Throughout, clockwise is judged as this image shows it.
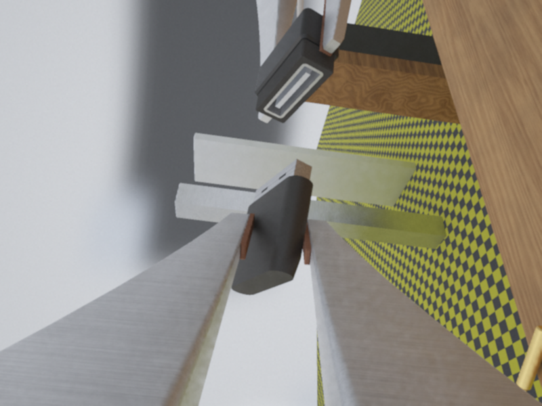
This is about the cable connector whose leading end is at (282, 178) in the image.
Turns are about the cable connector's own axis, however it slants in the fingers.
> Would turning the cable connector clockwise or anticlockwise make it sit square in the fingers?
Anticlockwise
